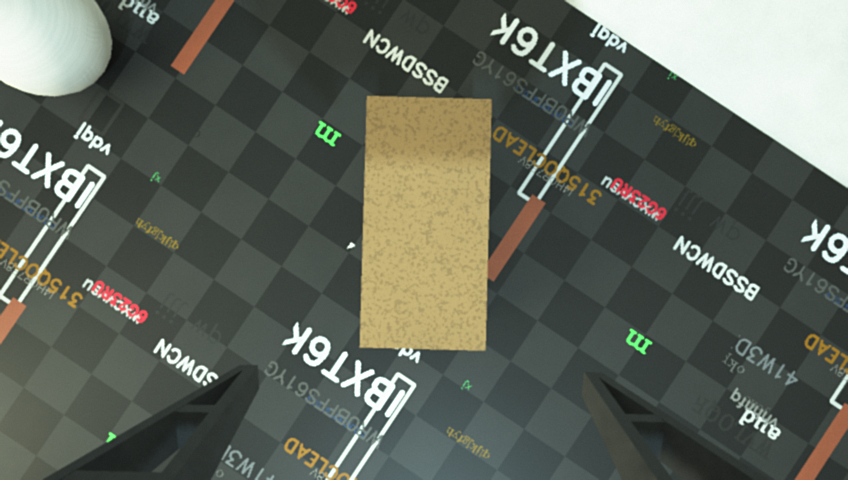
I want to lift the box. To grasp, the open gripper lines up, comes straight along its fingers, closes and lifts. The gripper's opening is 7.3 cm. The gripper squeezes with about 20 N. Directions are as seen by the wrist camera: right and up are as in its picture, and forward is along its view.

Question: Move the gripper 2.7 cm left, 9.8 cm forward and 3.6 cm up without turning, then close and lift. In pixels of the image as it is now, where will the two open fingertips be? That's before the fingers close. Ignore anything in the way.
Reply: [265, 226] and [444, 229]

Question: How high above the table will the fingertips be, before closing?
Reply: 3.8 cm

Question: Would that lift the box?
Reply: No.

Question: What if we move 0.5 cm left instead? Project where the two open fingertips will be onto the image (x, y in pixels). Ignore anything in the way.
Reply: [238, 376] and [562, 383]

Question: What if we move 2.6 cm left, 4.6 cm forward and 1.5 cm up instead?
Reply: [220, 290] and [455, 295]
